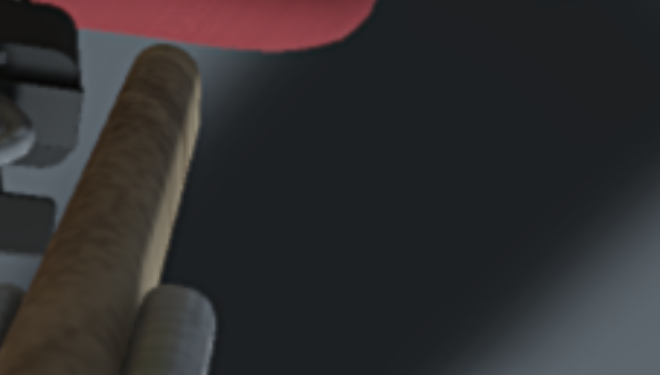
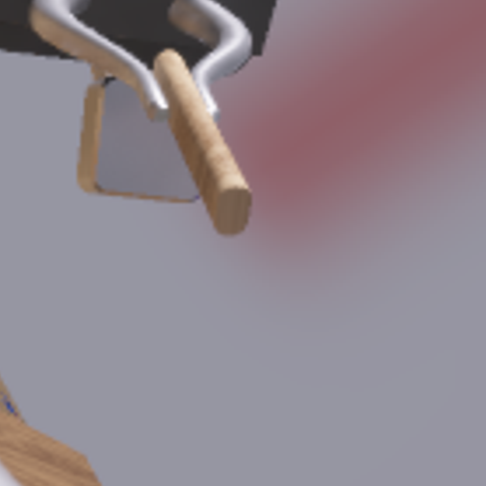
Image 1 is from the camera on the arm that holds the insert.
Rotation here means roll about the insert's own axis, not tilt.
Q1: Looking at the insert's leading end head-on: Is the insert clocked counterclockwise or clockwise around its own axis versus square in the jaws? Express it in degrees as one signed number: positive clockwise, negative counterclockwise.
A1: -5
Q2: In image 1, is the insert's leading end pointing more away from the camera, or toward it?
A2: away
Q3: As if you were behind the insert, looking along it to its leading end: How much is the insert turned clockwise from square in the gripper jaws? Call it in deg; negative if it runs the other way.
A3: 5
